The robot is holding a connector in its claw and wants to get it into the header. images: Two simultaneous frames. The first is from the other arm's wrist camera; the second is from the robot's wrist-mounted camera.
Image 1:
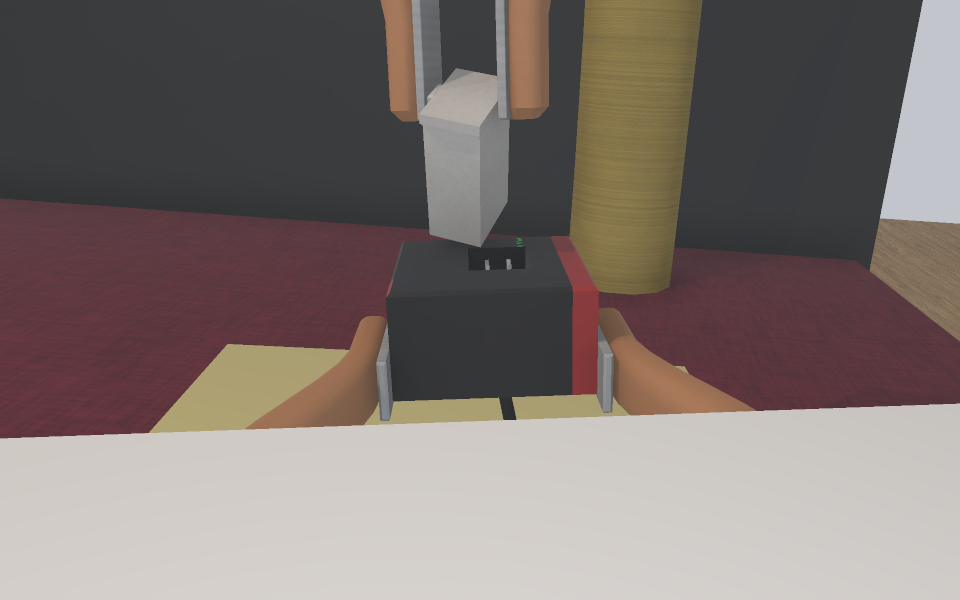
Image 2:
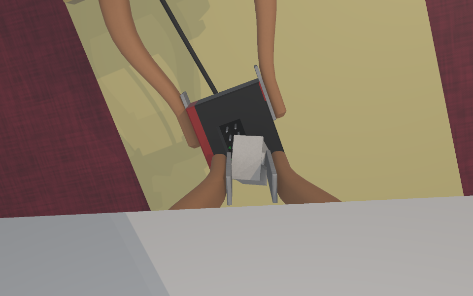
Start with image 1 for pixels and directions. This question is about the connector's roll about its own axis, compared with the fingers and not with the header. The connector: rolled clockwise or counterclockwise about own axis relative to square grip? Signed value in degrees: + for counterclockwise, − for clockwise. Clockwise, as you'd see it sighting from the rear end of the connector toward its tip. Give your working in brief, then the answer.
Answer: Across its tip, its midline runs from [445, 212] to [494, 224]
Square in the fingers, that would run from [443, 214] to [495, 222]
So it's rolled about 8° clockwise
Answer: -8

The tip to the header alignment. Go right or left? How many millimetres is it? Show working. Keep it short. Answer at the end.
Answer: Tip at [469, 218], header at [498, 258]
Gap along the axis ≈ 4.6 mm
Pushed straight in, it lands at [470, 240]
Its miss has a component of 27.4 px left
Scale that way ≈ 5.05 px/mm
Offset = 27.4 / 5.05 = 5.4 mm
Answer: 5.4 mm right

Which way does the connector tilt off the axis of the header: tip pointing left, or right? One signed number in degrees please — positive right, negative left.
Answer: -1

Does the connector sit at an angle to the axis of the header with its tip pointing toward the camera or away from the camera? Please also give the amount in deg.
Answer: 27° away

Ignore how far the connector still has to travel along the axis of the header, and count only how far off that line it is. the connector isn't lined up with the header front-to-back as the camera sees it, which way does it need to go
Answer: forward, toward the camera

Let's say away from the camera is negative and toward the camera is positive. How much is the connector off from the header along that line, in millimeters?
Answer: -14.7 mm

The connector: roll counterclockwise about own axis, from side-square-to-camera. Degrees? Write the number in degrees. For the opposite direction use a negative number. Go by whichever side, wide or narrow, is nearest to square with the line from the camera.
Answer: -23

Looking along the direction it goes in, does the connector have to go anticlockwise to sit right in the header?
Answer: Yes

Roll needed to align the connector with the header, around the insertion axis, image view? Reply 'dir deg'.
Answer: ccw 23
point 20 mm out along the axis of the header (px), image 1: [495, 151]
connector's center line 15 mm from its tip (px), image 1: [468, 157]
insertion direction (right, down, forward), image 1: [0.03, 0.95, 0.31]
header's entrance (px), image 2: [234, 139]
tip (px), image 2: [256, 167]
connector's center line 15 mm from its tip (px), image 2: [251, 162]
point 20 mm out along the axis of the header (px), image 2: [233, 150]
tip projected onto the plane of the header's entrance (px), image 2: [255, 164]

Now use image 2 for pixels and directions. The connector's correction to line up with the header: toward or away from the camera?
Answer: Toward
